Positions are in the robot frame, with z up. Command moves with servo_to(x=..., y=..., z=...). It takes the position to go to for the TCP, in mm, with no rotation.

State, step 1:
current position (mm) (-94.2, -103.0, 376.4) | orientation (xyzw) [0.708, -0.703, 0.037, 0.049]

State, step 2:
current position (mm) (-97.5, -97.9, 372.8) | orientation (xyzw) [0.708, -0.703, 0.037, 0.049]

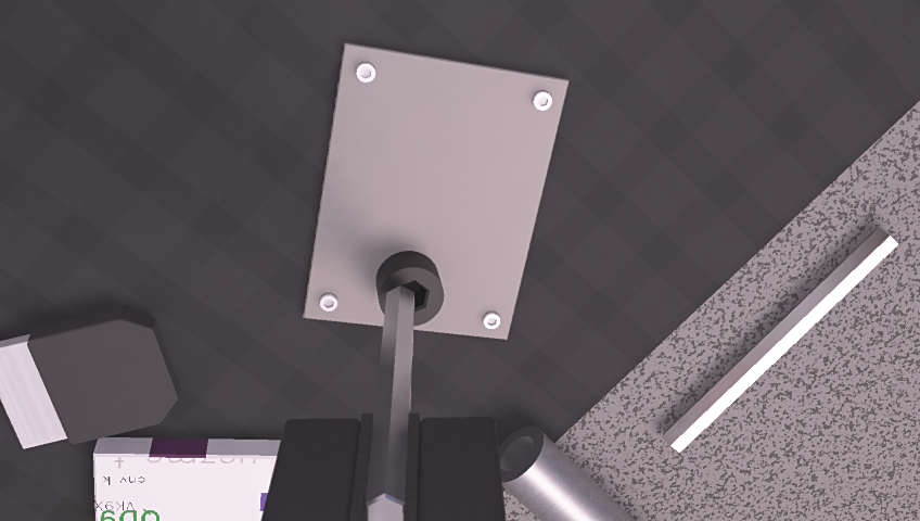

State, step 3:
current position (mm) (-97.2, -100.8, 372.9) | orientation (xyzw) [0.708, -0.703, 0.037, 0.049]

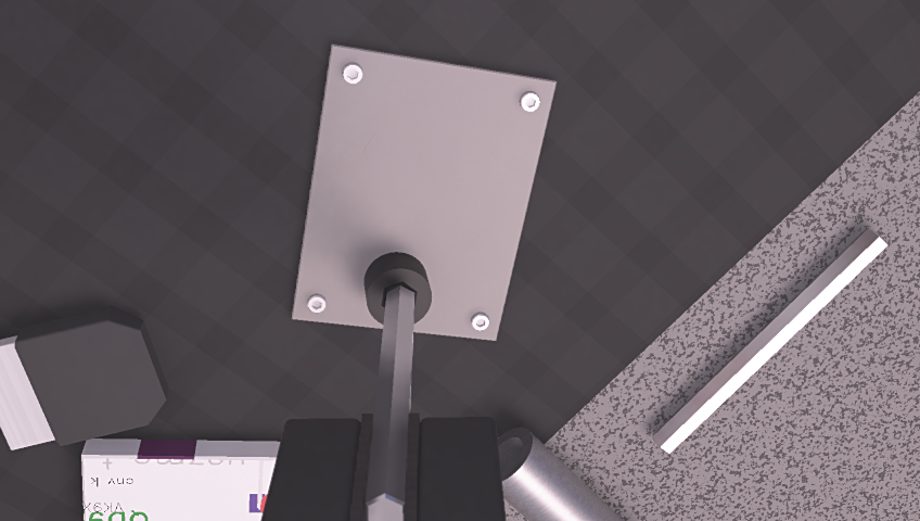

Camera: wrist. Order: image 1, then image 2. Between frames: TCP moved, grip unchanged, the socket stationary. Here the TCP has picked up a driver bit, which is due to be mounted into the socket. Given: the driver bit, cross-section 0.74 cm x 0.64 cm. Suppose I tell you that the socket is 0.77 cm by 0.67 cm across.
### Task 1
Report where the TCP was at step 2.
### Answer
(-97.5, -97.9, 372.8)
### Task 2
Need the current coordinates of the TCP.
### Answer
(-97.2, -100.8, 372.9)
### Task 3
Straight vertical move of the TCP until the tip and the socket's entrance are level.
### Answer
servo_to(x=-97.2, y=-100.8, z=369.2)
